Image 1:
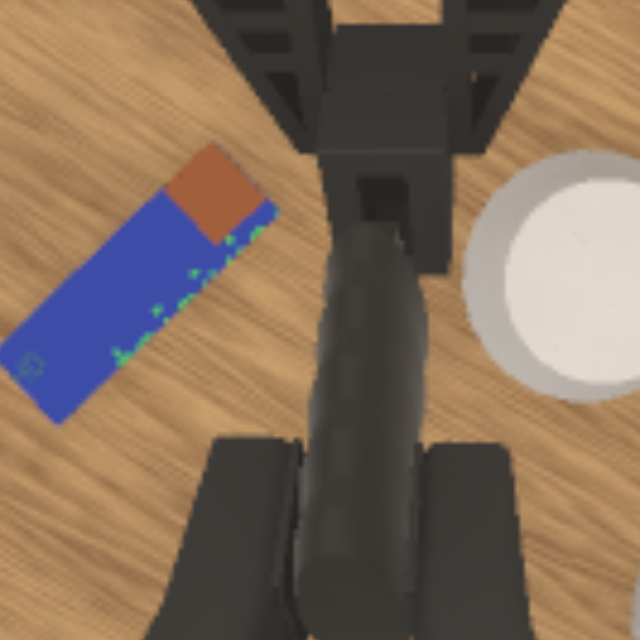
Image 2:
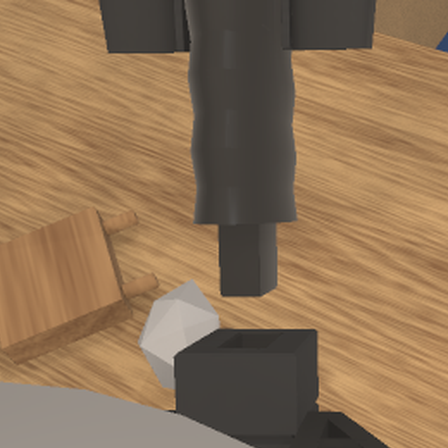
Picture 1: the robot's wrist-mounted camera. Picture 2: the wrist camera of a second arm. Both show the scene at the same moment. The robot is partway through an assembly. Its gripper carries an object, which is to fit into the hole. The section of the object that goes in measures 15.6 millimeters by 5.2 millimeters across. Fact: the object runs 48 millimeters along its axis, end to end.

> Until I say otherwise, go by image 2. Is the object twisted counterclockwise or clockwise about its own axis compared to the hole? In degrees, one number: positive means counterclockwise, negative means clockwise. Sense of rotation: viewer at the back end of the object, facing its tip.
0
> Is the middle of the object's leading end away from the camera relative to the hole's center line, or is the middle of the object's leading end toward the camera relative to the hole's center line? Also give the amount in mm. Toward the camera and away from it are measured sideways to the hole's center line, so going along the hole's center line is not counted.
0.0 mm
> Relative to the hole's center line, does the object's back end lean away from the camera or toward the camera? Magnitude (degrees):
0°
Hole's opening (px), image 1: (386, 218)
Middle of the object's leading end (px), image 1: (382, 259)
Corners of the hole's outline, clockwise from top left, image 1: (357, 177), (404, 177), (413, 257), (369, 256)
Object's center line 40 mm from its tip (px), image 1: (358, 555)
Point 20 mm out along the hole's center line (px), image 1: (374, 350)
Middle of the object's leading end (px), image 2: (250, 292)
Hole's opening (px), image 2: (251, 339)
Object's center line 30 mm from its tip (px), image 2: (244, 58)
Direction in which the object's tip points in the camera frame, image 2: [0.01, 0.98, 0.20]
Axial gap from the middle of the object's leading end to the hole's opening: 6.4 mm
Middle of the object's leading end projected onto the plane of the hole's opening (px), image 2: (251, 339)
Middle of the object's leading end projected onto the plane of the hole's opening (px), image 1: (386, 218)
